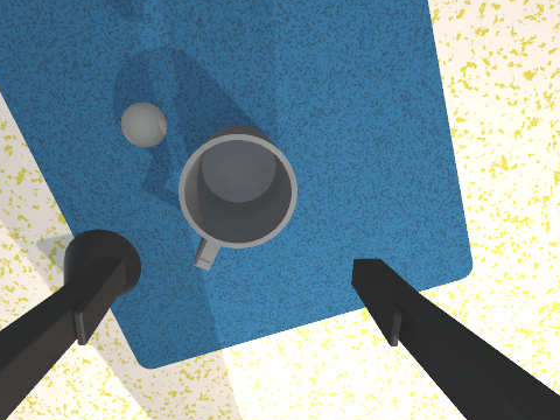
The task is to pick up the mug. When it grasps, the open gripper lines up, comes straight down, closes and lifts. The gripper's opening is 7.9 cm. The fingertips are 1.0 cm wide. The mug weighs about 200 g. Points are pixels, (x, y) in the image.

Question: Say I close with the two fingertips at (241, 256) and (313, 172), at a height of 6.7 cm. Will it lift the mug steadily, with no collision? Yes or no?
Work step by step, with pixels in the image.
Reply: Way in: clear.
The fingers overlap it by 2.3 cm from their tips.
They only catch its edge, so the first finger pushes it aside.
Answer: No
